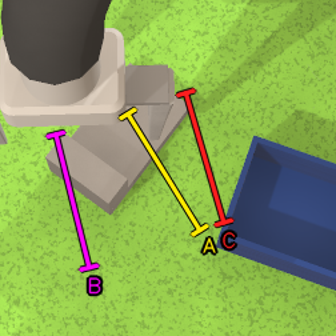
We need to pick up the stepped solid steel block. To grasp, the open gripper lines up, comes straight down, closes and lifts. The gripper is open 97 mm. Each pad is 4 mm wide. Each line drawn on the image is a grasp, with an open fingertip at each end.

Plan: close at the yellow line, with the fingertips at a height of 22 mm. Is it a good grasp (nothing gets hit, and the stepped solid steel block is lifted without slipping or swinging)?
No
